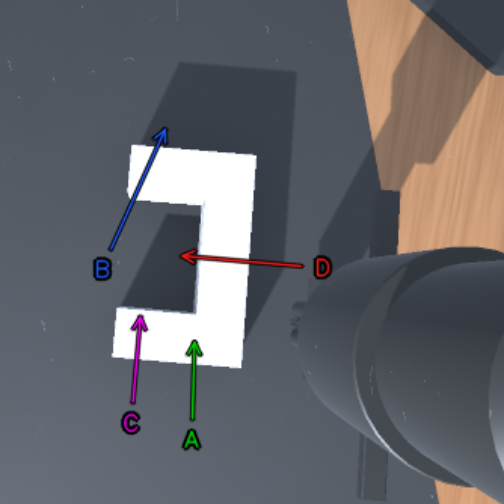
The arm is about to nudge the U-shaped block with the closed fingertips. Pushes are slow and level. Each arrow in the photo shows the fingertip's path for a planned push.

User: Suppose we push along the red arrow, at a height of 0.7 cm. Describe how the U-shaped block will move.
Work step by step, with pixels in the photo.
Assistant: The push goes from [301, 266] to [182, 255].
In the photo, it goes mostly left.
The center of mass is at [196, 256].
The push's line passes through the center of mass.
Pushing left, through the center of mass, slides it with almost no turn.
Answer: It slides along with almost no turn.
